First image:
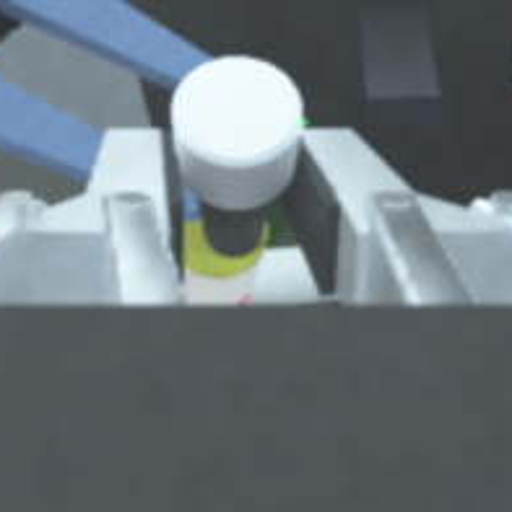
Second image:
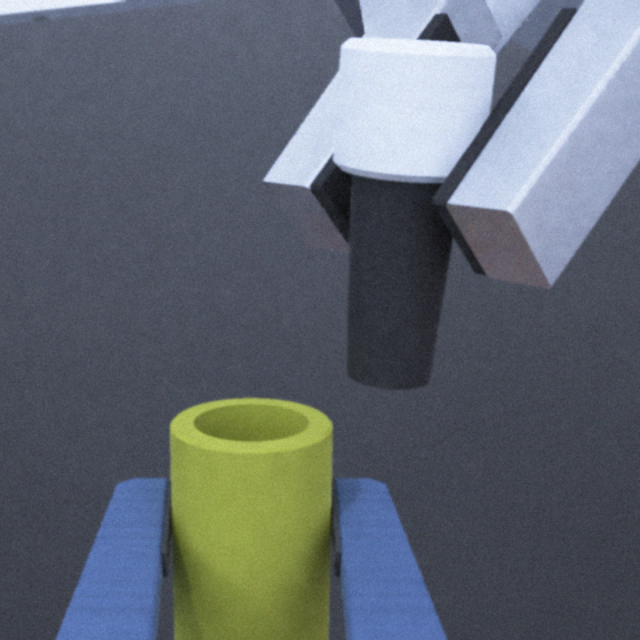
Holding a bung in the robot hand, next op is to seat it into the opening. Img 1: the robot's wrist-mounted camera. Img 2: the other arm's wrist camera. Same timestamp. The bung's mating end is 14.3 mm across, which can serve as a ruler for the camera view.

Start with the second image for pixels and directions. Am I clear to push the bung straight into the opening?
Not yet. Tilt the bung's tail end 3° left and 3° farther from the camera, pivoting on its leading end. Shift the bung 18.4 mm left and 16.0 mm closer to the camera. Then slide it straight in.
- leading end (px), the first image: [233, 229]
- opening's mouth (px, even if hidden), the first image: [233, 128]
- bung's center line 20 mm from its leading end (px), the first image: [234, 183]
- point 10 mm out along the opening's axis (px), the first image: [238, 103]
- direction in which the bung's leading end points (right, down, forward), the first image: [0.08, 0.56, 0.83]
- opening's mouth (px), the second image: [251, 421]
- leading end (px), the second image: [388, 374]
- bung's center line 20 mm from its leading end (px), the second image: [400, 237]
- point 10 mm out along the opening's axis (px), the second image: [251, 347]
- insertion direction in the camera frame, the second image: [0.00, 0.97, 0.25]
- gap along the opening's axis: 2.0 mm
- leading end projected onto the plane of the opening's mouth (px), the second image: [387, 388]
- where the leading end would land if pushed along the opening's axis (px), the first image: [232, 234]
